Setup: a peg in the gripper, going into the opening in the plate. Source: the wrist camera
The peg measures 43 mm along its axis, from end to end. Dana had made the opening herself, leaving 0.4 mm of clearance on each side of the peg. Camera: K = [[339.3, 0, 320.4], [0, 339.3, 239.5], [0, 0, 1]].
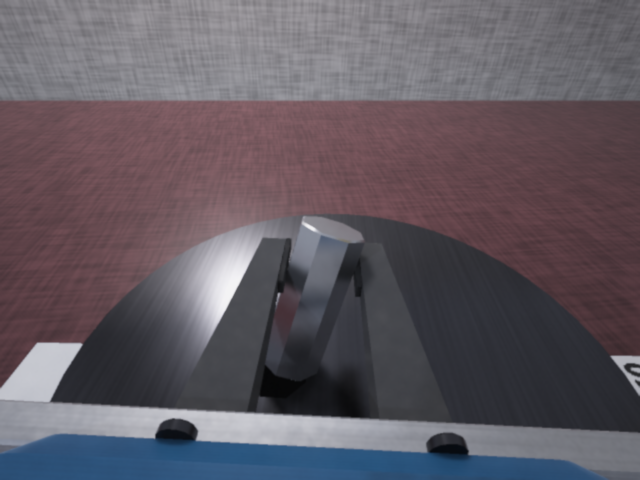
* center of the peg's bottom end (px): [289, 359]
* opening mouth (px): [277, 369]
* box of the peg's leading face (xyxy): [262, 342, 315, 380]
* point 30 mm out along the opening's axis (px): [272, 300]
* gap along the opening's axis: 3.6 mm
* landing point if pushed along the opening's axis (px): [289, 366]

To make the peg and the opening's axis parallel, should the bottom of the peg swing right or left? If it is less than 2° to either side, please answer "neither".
right

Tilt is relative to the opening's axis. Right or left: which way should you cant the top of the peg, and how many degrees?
Left, 18 degrees

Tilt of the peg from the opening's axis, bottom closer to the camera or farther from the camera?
closer

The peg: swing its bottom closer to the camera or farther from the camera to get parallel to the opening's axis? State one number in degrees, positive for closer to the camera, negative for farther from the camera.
-17

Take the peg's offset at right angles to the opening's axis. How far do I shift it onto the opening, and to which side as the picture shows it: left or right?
3.7 mm to the left

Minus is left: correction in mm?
-3.7 mm
